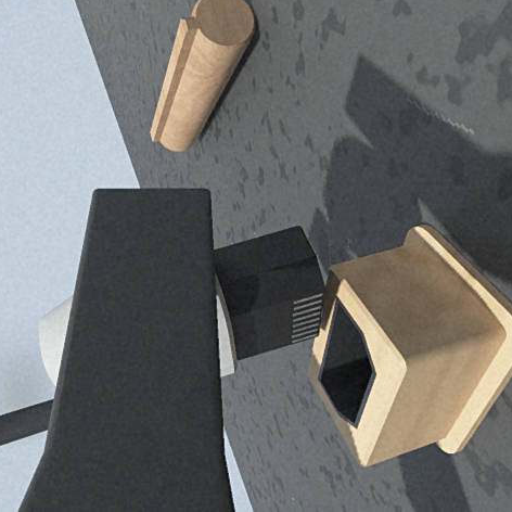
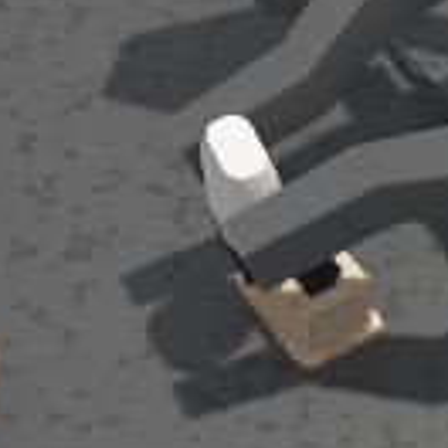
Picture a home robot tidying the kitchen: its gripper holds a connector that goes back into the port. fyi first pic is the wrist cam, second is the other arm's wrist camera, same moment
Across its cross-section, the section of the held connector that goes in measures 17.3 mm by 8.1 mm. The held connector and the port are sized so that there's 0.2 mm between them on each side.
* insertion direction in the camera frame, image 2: [0.06, 0.72, 0.69]

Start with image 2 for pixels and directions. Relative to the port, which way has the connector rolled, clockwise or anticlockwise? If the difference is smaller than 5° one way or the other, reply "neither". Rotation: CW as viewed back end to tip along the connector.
clockwise

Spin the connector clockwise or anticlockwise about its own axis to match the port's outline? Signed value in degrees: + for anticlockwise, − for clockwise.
8
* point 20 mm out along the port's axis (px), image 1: (199, 417)
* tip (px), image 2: (249, 247)
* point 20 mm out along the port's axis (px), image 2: (301, 189)
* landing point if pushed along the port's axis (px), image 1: (321, 285)
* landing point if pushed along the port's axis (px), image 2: (250, 252)
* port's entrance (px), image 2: (305, 258)
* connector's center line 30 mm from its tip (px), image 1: (89, 353)

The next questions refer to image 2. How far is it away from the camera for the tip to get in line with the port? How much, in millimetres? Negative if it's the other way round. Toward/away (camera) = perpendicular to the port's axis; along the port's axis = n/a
-3.0

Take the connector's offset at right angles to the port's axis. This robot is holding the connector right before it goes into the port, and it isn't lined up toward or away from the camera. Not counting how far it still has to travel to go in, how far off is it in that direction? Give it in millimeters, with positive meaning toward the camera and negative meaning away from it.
-3.0 mm
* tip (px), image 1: (310, 288)
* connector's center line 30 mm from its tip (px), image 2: (238, 159)
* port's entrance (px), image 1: (345, 370)

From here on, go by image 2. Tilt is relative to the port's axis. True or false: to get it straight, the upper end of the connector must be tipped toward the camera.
False

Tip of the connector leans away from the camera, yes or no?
Yes
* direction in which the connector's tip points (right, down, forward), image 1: [0.96, -0.27, 0.05]
